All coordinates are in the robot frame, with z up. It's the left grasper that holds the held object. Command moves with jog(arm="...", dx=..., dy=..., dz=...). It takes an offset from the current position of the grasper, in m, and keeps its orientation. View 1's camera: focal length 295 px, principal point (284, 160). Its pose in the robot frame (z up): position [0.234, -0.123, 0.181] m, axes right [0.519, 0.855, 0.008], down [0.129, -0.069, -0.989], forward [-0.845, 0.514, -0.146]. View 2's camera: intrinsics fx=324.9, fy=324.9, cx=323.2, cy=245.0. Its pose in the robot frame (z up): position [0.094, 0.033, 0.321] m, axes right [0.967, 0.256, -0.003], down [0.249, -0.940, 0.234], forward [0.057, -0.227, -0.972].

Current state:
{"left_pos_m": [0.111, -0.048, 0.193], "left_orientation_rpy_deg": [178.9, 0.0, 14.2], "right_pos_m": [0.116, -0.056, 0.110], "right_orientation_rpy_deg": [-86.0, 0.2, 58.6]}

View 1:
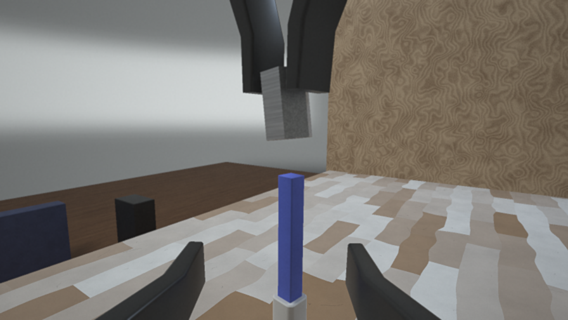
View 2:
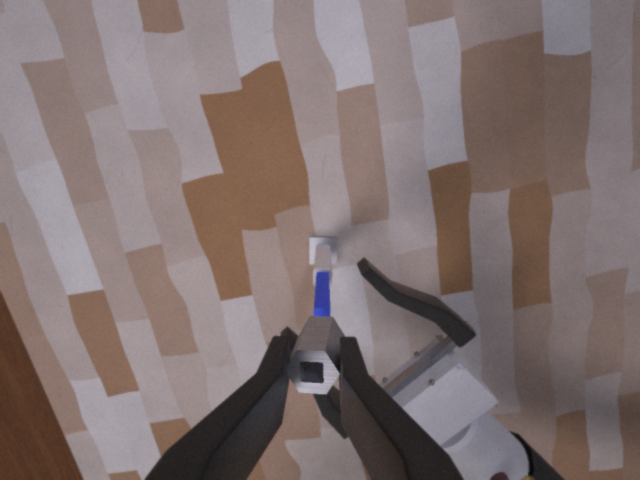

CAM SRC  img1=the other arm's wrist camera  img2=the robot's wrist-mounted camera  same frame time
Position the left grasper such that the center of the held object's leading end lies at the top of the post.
jog(arm="left", dx=-0.001, dy=0.001, dz=-0.018)
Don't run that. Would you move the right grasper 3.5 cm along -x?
jog(arm="right", dx=-0.035, dy=0.000, dz=0.000)
